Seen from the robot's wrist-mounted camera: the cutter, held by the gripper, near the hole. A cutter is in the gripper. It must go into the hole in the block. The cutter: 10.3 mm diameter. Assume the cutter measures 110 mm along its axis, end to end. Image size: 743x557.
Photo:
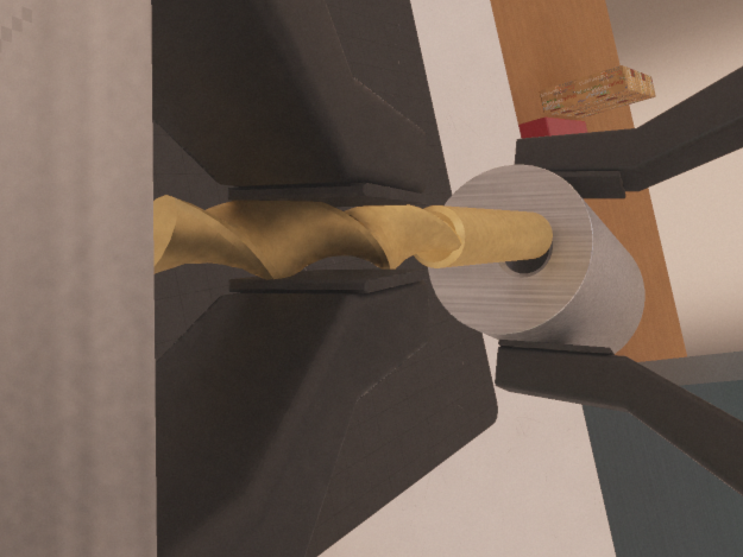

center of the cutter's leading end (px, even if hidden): x=531, y=235
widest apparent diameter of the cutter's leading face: 37 px
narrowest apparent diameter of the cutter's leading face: 36 px

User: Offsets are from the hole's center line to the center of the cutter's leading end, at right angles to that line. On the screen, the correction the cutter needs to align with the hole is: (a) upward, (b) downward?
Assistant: (b) downward

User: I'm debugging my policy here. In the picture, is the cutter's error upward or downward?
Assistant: Upward
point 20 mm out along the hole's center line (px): x=489, y=222
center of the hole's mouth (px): x=523, y=248

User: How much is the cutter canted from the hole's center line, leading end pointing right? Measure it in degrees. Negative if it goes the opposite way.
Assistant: 1

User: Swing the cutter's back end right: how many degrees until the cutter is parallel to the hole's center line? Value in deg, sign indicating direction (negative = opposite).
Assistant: 1

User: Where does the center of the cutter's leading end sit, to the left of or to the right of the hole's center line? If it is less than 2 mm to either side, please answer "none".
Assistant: right
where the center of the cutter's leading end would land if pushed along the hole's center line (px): x=533, y=237

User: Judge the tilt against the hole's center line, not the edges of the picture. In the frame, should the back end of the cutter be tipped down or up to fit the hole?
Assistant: up

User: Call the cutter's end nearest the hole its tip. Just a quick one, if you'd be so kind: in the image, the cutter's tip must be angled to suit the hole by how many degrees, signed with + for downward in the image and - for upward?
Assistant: +17°
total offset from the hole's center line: 3.3 mm
